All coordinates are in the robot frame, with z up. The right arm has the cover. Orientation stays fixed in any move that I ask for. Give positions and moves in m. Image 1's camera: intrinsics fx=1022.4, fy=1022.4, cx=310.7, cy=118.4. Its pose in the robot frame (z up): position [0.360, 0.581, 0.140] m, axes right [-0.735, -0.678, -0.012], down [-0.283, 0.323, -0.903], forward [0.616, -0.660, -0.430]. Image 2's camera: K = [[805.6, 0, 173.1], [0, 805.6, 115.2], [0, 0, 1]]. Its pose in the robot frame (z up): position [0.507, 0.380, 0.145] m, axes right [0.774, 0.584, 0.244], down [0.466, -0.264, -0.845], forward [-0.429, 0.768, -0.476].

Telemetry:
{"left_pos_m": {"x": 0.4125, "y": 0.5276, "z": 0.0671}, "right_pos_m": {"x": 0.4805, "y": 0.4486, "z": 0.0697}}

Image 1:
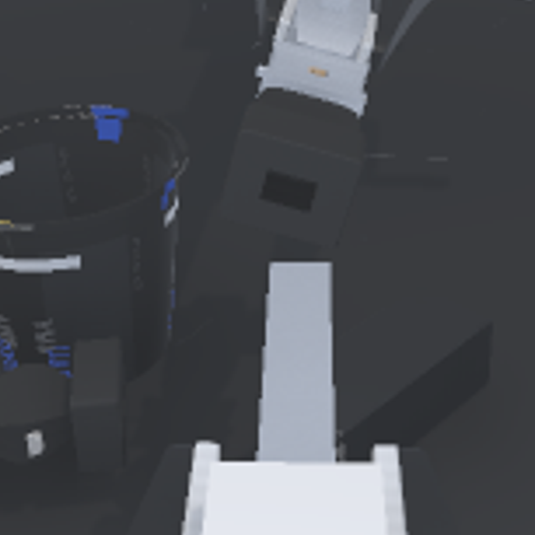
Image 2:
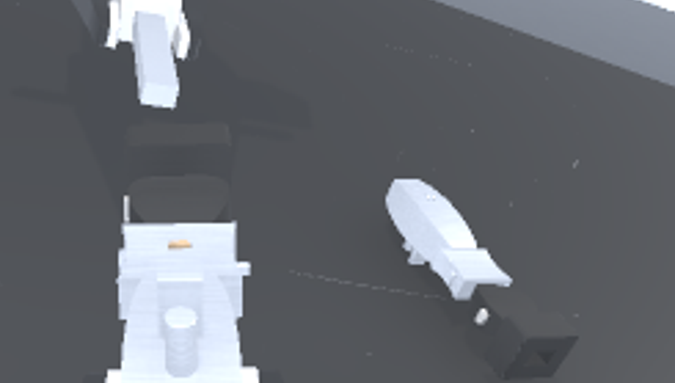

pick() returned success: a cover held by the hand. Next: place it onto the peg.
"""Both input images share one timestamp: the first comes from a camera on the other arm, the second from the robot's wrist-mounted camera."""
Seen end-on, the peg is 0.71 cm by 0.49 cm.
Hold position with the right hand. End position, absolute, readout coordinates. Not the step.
{"x": 0.4805, "y": 0.4486, "z": 0.0697}

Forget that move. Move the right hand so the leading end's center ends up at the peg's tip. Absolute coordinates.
{"x": 0.4636, "y": 0.4643, "z": 0.0704}
